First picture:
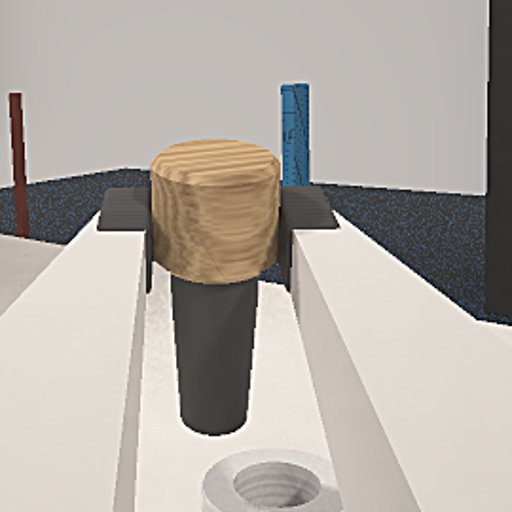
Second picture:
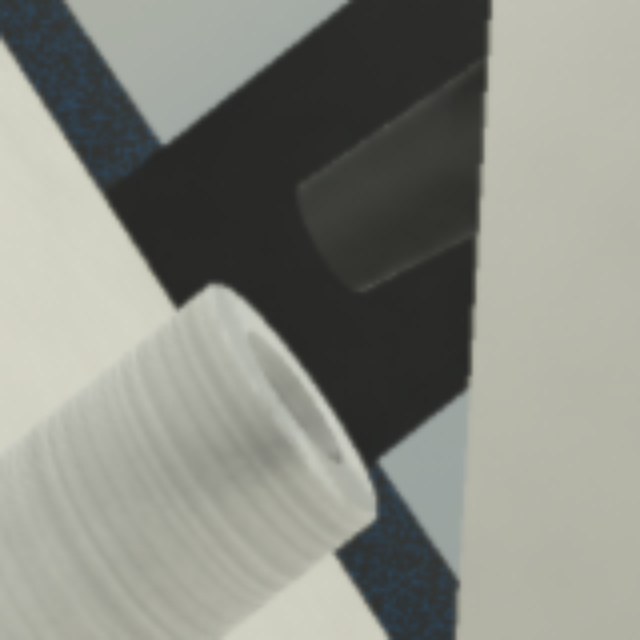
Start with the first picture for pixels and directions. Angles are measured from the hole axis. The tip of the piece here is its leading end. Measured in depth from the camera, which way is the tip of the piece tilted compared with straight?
Away from the camera
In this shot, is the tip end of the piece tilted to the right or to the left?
It's tilted to the left.
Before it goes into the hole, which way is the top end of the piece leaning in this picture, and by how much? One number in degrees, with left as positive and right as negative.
-2°
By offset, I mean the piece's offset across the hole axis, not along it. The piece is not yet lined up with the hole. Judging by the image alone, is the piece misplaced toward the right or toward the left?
Toward the left
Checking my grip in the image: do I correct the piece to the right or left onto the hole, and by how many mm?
Right, 9.0 mm
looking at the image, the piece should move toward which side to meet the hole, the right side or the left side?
the right side
